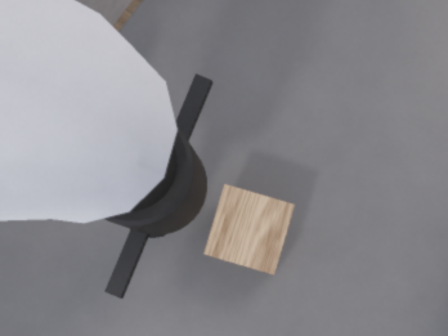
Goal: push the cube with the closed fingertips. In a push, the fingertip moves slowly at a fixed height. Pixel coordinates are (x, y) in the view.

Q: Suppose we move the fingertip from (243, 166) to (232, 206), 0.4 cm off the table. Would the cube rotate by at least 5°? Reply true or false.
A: true
